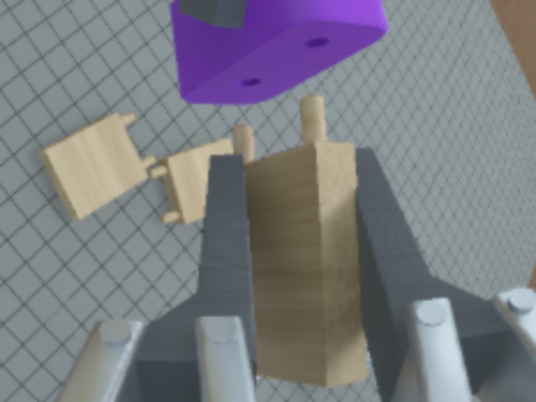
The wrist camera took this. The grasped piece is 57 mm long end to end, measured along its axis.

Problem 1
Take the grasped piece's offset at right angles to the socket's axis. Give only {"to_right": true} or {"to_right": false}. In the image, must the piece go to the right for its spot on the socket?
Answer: {"to_right": true}
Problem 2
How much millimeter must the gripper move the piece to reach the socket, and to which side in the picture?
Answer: 3 mm to the right
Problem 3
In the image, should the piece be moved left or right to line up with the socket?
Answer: Right
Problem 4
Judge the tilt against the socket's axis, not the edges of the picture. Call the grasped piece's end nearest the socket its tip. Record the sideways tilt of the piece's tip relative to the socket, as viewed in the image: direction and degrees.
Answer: Right, 6°
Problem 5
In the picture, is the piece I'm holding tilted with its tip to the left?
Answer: No
